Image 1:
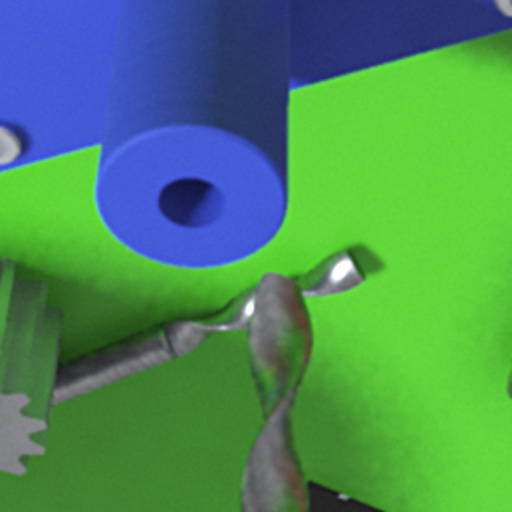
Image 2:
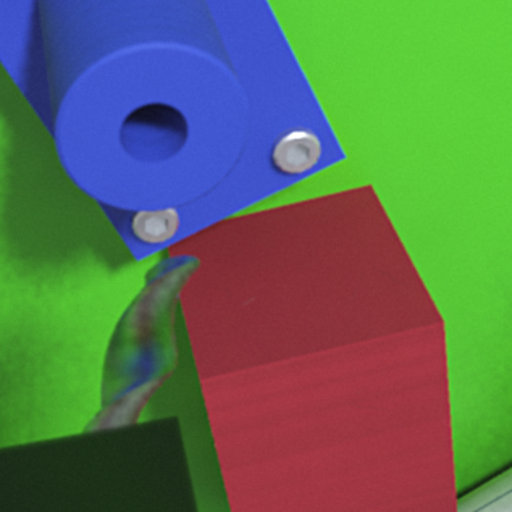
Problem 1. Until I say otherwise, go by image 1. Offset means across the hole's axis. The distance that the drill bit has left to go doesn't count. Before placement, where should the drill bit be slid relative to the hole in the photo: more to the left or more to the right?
It should be slid more to the left.

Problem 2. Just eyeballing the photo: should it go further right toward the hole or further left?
It should go further left.

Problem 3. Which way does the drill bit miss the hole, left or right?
right

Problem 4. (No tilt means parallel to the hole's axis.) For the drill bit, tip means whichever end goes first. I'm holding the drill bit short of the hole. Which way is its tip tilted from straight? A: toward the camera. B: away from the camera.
A

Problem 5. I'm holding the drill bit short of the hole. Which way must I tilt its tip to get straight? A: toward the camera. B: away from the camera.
B

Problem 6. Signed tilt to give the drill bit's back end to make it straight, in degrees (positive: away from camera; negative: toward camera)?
-21°
